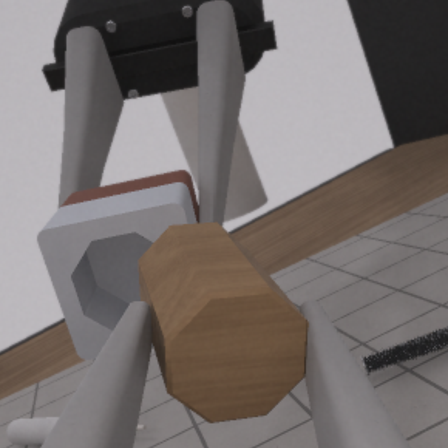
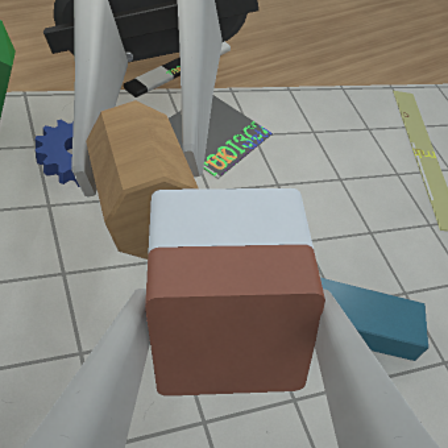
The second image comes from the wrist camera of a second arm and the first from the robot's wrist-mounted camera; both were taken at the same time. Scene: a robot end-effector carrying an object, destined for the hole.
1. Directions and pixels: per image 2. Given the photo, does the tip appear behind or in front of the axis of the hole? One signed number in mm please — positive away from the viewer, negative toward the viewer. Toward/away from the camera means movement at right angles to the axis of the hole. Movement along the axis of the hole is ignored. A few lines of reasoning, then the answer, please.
Image 2: tip at (158, 223), hole at (225, 245)
Image 1: tip at (194, 276), hole at (128, 285)
Let g be the gap along the axis, d the offset away from image 2's camera, and s the offset to the right in image 2
s ≈ -20.0 mm
In image 2 it looks 8.0 mm out along the axis: 0.68 g - 0.73 d - 0.06 s = 8.0
In image 1 it looks -8.1 mm out along the axis: 0.41 g + 0.76 d + 0.5 s = -8.1
Solving: g = 8.0 mm, d = -1.8 mm
Final answer: -1.8

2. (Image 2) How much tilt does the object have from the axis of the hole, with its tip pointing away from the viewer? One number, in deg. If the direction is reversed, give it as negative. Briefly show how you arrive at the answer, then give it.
Tip at (158, 223)
30 mm back along its center line: (140, 169)
If it were straight, that would be at (161, 165)
The difference has a component of 2.3 px away from the viewer
At about 2.51 px/mm, that's 2.3 / 2.51 = 0.9 mm
Its tail end leans asin(0.9 / 30) = 2° that way, so its tip points toward the viewer
Final answer: -2
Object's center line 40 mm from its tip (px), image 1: (230, 342)
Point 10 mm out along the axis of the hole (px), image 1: (123, 300)
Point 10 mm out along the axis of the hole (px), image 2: (223, 223)
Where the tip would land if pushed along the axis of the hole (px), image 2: (158, 241)
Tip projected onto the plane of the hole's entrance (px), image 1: (195, 265)

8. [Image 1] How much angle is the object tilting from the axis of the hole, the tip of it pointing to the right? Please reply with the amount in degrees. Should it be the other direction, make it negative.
-13

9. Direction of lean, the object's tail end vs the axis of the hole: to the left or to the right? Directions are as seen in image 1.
Right
